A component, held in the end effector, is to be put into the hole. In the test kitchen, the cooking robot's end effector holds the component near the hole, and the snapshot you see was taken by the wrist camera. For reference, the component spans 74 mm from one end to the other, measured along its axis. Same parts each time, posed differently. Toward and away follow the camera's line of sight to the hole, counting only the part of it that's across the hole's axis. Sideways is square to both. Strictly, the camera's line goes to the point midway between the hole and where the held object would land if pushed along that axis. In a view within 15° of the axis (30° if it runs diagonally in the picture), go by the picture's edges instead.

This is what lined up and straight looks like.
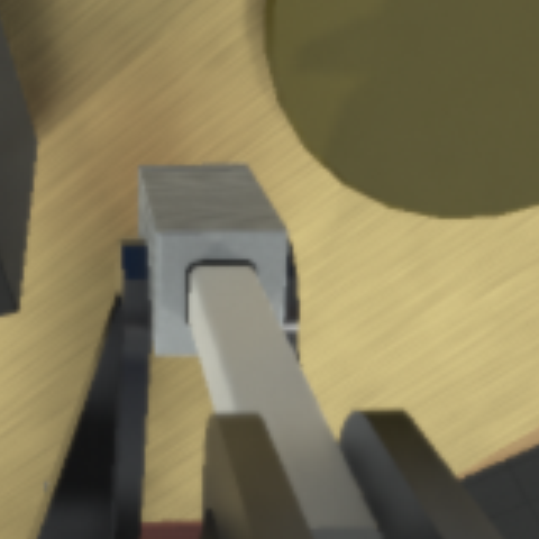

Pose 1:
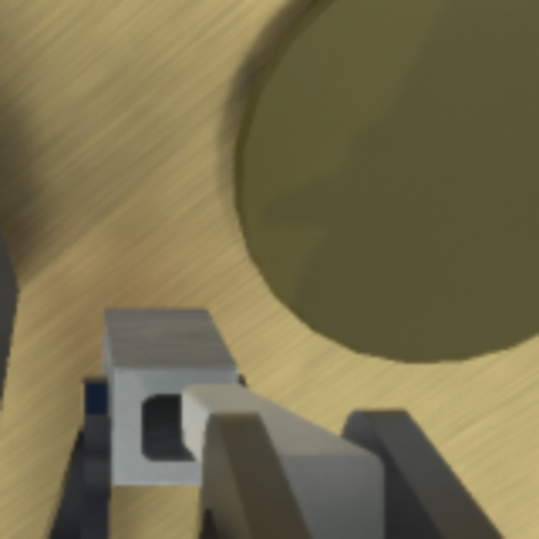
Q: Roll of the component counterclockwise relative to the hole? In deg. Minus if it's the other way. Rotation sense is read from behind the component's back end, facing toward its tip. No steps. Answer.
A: +1
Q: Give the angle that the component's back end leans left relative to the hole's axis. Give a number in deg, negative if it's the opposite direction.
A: -4
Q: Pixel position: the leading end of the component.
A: (214, 416)

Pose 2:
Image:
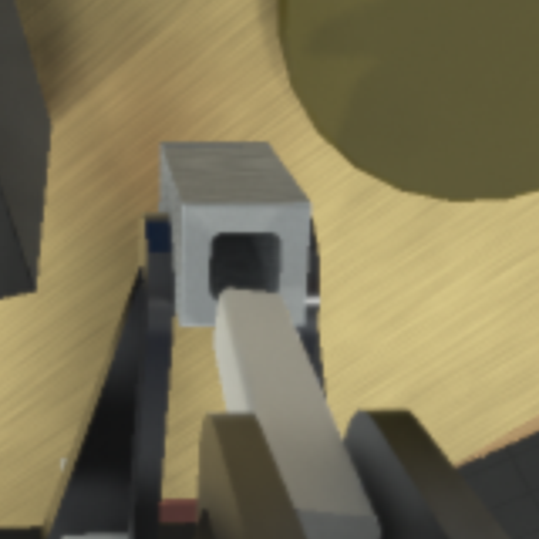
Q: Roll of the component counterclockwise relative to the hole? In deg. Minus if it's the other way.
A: -6
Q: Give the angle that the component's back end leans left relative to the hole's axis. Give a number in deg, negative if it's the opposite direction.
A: +1
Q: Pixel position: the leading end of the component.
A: (248, 322)

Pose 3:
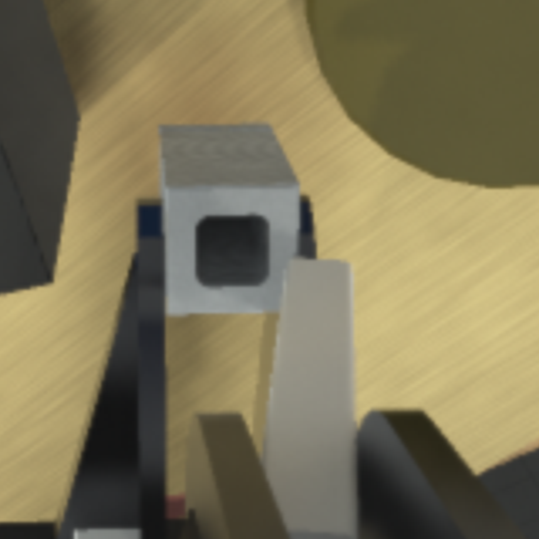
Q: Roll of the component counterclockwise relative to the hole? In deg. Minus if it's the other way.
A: -2
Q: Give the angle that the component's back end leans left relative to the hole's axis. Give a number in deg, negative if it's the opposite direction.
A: +8
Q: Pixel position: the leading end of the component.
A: (317, 291)

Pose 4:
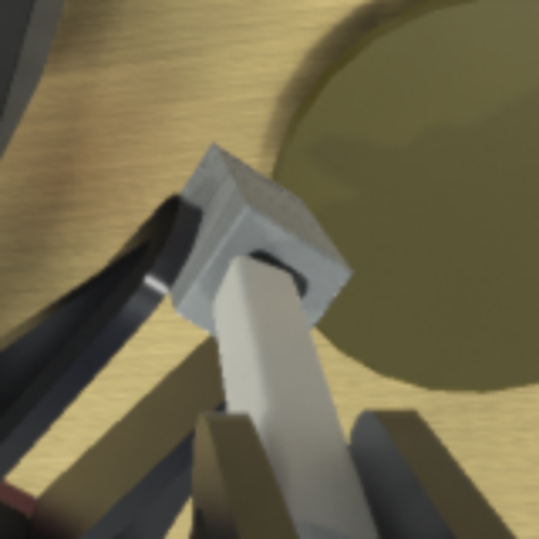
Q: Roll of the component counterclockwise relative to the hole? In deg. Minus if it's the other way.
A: +11
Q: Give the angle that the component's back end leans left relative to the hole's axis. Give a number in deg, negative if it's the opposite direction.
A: +4
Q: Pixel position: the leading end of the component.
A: (252, 293)

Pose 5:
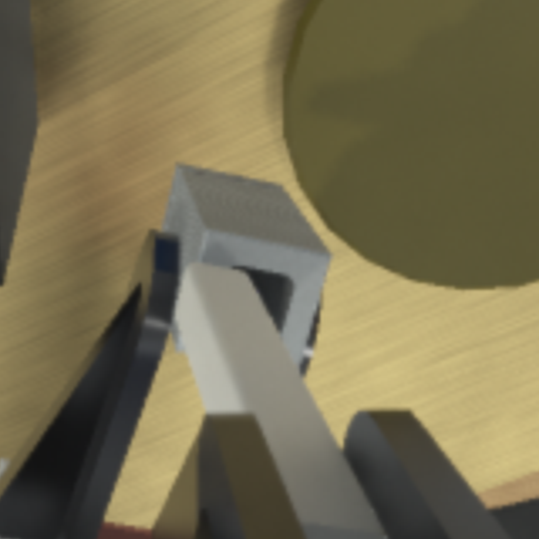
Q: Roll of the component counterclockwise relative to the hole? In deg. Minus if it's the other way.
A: 0
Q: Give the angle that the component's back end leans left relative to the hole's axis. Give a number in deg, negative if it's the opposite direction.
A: -1
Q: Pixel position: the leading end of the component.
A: (211, 298)

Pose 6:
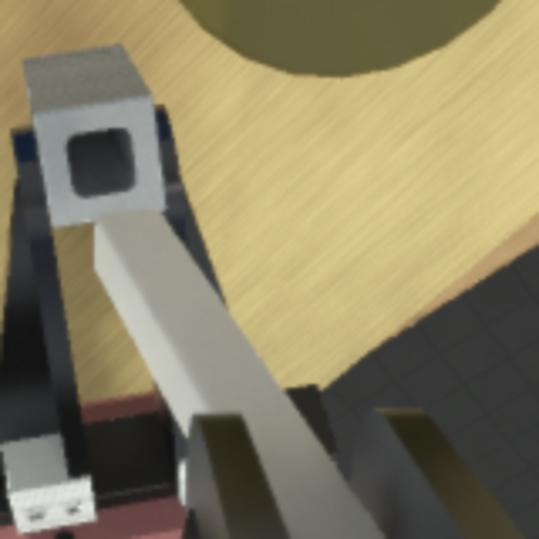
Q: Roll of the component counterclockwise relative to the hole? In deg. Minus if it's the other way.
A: -8
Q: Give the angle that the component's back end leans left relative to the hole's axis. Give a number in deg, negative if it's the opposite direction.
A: -6
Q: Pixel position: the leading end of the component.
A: (128, 242)

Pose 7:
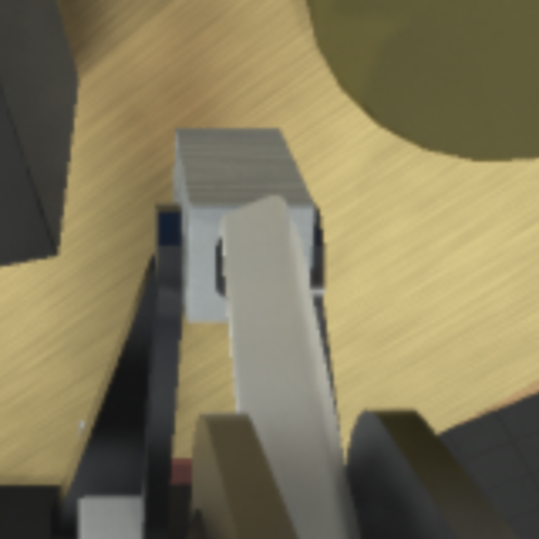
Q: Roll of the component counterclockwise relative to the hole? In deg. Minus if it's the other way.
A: +24
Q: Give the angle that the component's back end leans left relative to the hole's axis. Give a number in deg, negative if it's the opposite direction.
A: +4
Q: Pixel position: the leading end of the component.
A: (261, 233)
